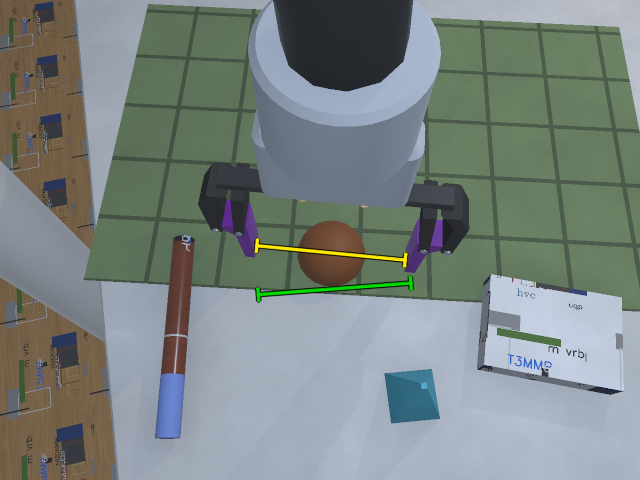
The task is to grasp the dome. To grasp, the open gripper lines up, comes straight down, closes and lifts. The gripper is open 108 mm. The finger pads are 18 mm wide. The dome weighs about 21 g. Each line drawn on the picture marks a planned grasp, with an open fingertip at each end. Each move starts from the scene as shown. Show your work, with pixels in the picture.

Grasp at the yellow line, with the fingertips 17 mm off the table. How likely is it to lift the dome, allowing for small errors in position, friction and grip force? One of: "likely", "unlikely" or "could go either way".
Open fingertips: [256, 245] and [405, 260]
Way in: clear.
The fingers overlap it by 9 mm from their tips.
They meet a corner or a slope.
That's too steep for friction to hold.
Answer: unlikely

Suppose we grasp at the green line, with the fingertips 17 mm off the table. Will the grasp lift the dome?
Open fingertips: [258, 294] and [410, 283]
Way in: clear.
Between the pads: nothing. They close 5 mm to the side of it.
Answer: No.
